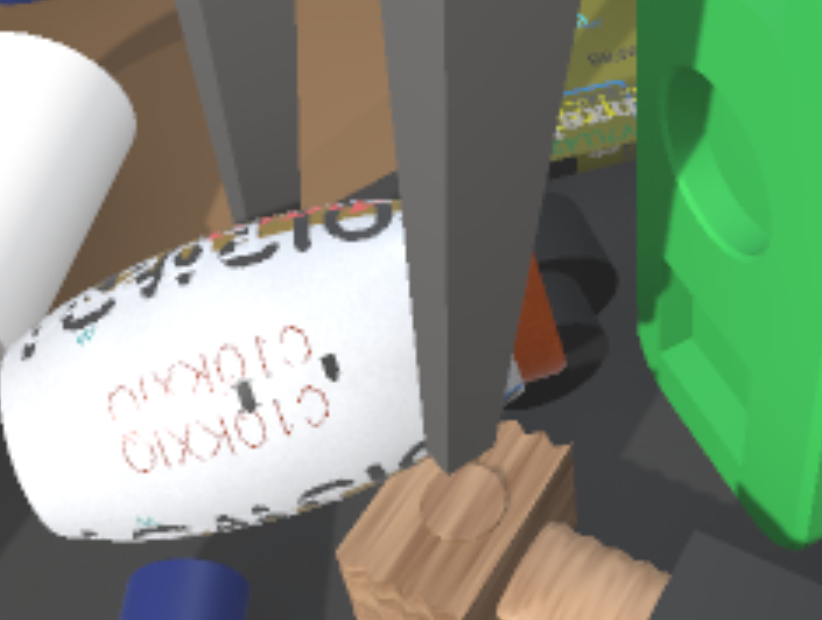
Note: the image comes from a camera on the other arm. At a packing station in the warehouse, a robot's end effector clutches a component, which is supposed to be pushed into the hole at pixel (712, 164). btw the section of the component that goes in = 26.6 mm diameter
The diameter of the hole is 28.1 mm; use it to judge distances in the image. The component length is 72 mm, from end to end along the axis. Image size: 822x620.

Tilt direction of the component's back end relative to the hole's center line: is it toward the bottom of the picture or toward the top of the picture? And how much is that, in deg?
up, 5.8°
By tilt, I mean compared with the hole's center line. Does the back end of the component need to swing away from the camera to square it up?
No
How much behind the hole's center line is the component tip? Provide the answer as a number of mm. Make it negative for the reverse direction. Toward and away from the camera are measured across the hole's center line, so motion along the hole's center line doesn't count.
18.8
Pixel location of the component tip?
(541, 281)
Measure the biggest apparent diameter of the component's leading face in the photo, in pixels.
173 px
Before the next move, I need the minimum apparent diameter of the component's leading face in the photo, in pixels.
3 px
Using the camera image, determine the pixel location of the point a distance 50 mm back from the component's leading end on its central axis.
(202, 388)
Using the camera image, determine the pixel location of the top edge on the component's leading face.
(515, 199)
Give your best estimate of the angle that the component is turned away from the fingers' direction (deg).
103.7°
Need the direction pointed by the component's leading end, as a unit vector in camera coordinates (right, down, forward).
[0.95, -0.29, 0.13]
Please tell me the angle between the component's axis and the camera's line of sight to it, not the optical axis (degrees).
89.4°
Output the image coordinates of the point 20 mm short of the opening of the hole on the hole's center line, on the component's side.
(586, 218)
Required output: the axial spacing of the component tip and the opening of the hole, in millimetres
24.3 mm
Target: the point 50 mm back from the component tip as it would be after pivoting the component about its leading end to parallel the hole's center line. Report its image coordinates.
(204, 428)
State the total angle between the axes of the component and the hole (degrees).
15.3°
